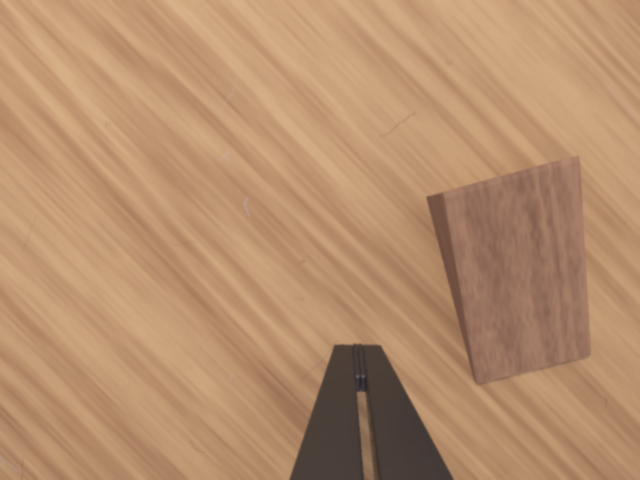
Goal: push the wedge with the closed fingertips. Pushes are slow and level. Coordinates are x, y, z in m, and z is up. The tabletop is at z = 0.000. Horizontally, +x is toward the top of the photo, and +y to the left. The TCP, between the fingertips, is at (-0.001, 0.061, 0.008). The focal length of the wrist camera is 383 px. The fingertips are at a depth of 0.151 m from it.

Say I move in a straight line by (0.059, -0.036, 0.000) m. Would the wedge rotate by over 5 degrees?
Yes.
